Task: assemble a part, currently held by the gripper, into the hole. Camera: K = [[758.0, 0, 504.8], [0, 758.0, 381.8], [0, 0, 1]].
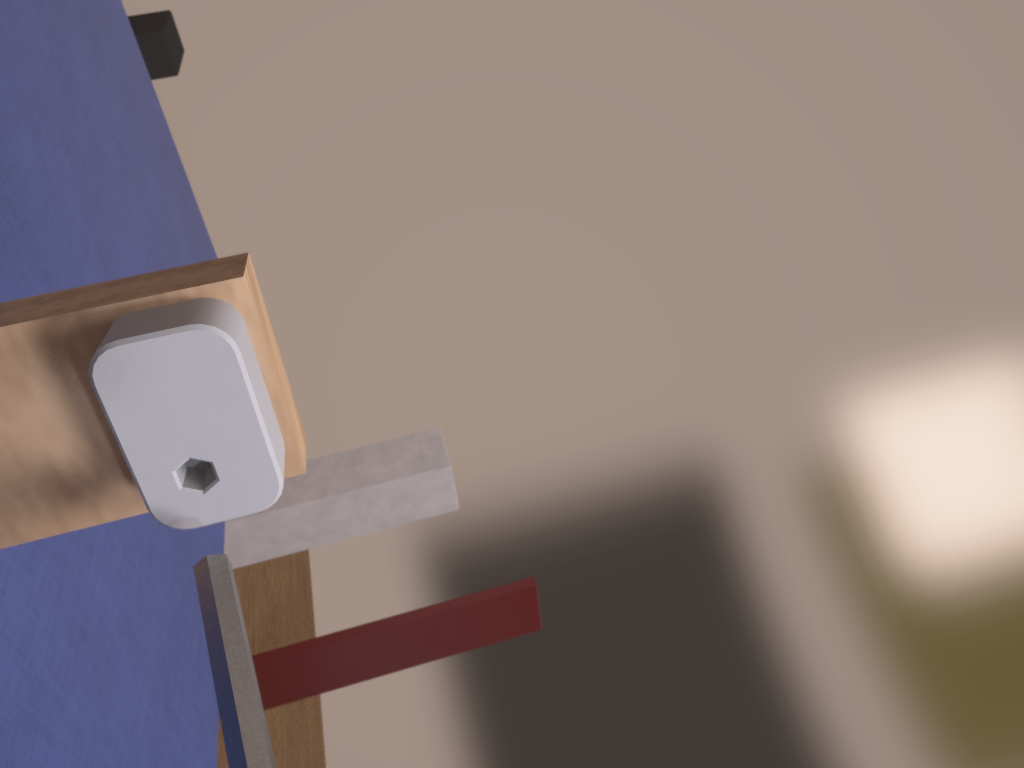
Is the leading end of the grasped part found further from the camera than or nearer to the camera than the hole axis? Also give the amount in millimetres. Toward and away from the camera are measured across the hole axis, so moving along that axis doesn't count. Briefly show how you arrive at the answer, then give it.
Tip at (212, 563), hole at (196, 476)
Gap along the axis ≈ 12.0 mm
Pushed straight in, it lands at (218, 523)
Its miss has a component of 44.5 px further from the camera
Scale that way ≈ 4.51 px/mm
Offset = 44.5 / 4.51 = 9.9 mm
Answer: Further, 9.9 mm
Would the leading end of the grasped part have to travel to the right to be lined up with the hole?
No
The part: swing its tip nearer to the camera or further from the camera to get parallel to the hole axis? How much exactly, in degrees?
Further, 14°
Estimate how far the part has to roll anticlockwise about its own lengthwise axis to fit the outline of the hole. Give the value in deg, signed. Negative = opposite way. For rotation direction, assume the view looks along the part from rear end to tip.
-1
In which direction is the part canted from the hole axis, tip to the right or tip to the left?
Left
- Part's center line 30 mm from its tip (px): (243, 720)
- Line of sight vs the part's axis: 54°
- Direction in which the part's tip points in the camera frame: [-0.41, -0.65, 0.64]
